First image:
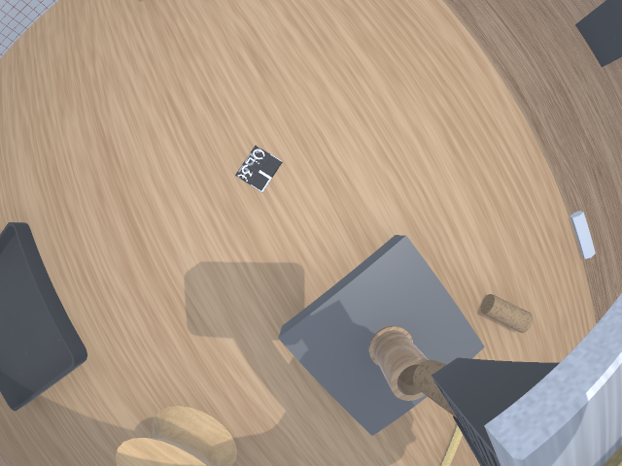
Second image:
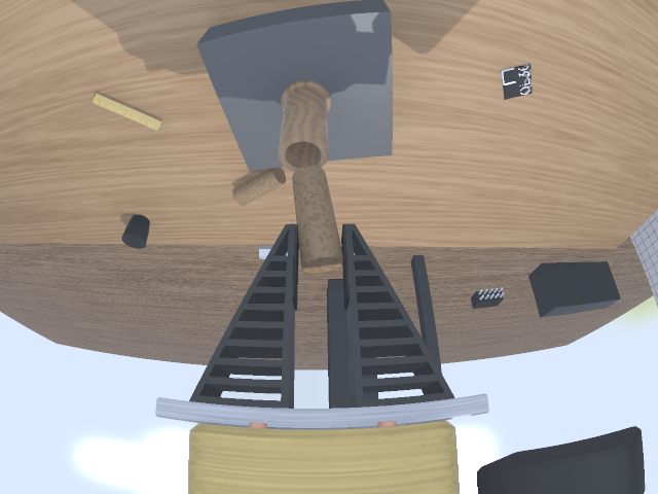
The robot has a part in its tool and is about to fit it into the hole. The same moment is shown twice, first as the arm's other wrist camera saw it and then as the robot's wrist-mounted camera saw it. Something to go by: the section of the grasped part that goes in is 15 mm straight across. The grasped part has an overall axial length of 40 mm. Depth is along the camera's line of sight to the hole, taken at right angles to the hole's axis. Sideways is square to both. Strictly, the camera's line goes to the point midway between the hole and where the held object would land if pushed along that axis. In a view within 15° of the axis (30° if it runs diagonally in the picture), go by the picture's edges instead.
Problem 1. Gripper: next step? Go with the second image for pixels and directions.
Swing the part's back end 9° to the left and 9° toward the viewer, pivoting on its leading end. Move the part 2.7 mm to the left and 5.5 mm toward the viewer. Then guide it straight in.
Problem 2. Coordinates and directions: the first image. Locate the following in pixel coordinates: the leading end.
(428, 376)
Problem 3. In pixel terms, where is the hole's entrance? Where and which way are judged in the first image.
(414, 380)
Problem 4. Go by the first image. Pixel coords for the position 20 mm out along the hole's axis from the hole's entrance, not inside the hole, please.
(429, 402)
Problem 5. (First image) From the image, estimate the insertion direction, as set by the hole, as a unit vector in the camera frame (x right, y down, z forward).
[0.00, 0.00, 1.00]
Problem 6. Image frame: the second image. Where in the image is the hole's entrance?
(303, 155)
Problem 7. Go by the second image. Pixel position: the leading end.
(308, 176)
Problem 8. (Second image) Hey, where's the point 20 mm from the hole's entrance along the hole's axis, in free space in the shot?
(301, 190)
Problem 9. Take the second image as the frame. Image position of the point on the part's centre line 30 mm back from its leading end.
(319, 241)
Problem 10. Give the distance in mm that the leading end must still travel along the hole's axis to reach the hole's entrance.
6.9 mm
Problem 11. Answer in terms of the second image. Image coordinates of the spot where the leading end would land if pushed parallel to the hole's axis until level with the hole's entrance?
(309, 165)
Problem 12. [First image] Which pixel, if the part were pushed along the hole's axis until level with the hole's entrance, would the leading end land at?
(423, 369)
